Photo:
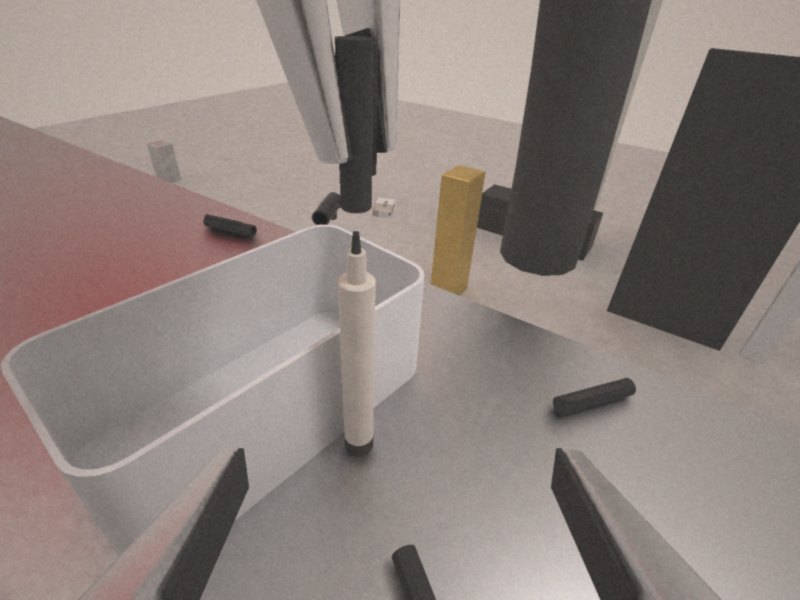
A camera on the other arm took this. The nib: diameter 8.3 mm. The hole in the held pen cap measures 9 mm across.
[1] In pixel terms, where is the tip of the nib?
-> [355, 232]
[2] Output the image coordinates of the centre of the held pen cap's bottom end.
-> [356, 207]
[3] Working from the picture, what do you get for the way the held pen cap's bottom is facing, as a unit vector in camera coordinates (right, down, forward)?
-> [-0.04, 0.81, 0.58]
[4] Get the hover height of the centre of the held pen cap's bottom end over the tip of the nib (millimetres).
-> 10.7
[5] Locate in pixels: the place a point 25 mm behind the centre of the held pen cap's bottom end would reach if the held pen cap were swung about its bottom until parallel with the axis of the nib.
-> [355, 135]
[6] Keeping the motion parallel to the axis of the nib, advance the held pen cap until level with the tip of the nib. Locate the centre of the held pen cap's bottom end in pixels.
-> [356, 234]
